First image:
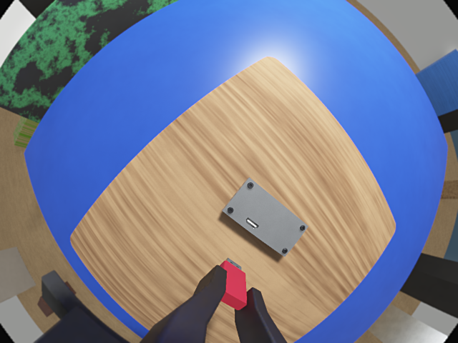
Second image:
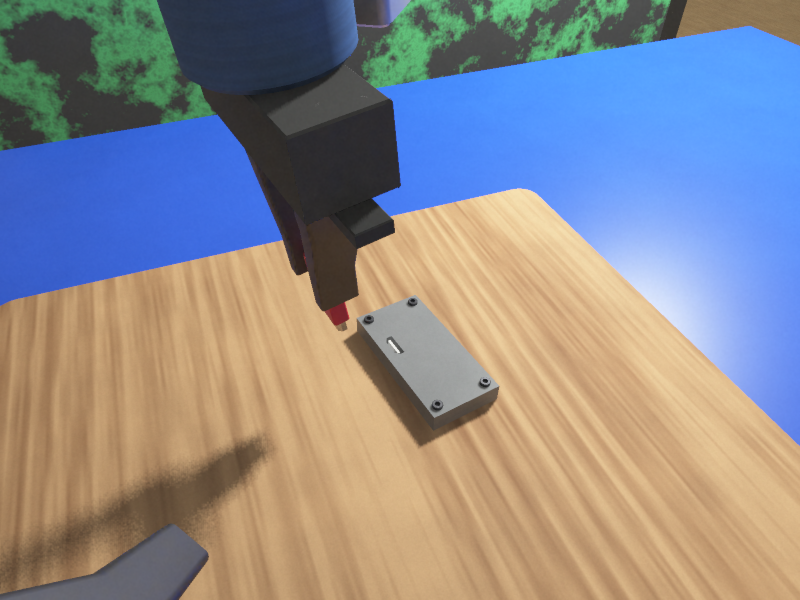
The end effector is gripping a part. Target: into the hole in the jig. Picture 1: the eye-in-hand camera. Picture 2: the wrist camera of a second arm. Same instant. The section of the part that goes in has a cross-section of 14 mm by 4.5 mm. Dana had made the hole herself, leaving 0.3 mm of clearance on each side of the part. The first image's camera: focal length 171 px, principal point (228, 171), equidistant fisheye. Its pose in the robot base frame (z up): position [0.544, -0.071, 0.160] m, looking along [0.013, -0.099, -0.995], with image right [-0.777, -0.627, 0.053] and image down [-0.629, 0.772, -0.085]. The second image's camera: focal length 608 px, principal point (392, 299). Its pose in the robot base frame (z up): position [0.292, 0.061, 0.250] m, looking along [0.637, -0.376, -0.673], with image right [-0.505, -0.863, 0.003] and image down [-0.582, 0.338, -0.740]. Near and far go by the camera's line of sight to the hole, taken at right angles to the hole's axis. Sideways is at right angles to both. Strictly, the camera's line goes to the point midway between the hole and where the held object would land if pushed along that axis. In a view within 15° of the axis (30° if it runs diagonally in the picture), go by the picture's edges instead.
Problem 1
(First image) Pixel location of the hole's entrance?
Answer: (252, 223)
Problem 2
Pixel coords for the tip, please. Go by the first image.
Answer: (232, 263)
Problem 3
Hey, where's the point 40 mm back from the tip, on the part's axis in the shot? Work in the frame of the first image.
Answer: (230, 296)
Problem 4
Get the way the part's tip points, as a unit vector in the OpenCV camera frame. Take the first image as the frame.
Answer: [0.06, -0.03, 1.00]
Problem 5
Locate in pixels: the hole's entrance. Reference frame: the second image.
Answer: (394, 345)
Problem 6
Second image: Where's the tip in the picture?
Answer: (337, 323)
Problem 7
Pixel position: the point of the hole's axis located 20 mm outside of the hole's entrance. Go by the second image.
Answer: (394, 320)
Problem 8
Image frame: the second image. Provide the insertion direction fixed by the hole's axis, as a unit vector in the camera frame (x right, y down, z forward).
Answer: [0.00, 0.74, 0.67]
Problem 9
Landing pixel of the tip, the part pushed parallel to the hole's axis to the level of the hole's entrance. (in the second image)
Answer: (341, 367)
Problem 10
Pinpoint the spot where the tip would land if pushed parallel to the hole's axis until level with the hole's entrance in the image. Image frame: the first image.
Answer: (230, 249)
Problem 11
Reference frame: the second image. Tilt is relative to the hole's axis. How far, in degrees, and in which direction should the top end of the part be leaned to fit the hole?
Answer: 8.3° to the right
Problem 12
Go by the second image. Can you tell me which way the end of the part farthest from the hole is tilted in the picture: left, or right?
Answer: Left
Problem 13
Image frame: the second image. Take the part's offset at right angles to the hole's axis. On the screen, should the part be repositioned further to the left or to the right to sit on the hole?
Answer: It should be repositioned further to the right.
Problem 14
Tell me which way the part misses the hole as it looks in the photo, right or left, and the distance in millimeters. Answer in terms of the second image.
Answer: Left, 29.8 millimeters
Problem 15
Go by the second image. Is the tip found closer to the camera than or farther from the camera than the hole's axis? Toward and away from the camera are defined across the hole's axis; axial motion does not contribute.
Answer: Closer
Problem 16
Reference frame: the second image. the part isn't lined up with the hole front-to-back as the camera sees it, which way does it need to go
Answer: back, away from the camera
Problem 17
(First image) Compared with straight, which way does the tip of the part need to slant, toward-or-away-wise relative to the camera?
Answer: Away from the camera
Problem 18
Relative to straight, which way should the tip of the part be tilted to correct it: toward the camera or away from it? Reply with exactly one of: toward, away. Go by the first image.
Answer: away
